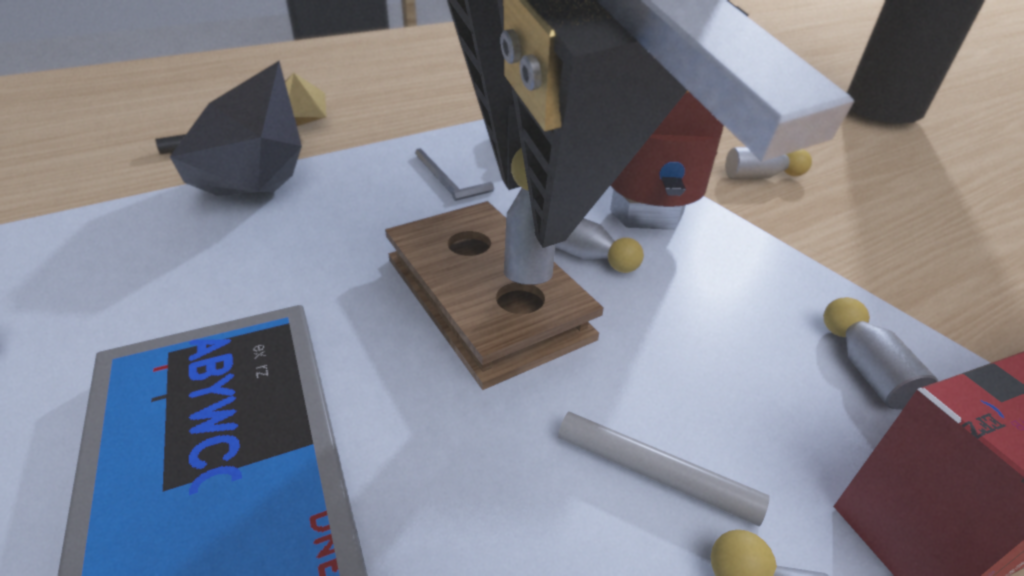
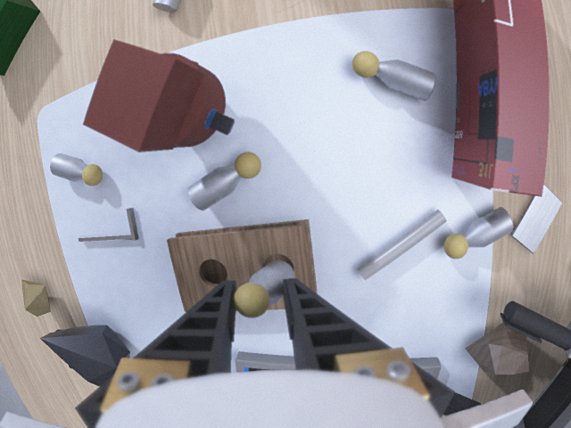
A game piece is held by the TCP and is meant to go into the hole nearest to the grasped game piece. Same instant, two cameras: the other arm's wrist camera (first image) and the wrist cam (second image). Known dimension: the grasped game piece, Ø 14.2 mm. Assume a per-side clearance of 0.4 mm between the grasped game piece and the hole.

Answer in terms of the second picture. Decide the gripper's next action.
Tilt the game piece's rear end 11° right, pivoting on its leading end. Move the game piece 2 mm left and 2 mm to the far side. Then push it straight in.
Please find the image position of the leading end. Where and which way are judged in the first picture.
(528, 274)
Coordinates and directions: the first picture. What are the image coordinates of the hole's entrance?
(520, 297)
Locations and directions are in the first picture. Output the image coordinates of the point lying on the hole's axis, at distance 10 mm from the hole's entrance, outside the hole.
(521, 271)
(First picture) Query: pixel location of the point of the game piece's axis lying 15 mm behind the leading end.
(531, 226)
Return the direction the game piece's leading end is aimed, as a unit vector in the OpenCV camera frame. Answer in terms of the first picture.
[-0.05, 0.89, 0.46]
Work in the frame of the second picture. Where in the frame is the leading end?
(279, 275)
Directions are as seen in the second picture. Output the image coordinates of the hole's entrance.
(278, 268)
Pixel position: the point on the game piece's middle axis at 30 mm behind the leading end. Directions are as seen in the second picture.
(253, 298)
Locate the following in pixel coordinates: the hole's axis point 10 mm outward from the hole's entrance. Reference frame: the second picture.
(274, 277)
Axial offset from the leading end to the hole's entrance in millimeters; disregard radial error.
10 mm
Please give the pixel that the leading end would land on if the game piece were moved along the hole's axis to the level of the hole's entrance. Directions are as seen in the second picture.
(282, 267)
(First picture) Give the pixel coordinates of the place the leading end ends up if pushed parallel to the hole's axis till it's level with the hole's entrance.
(526, 301)
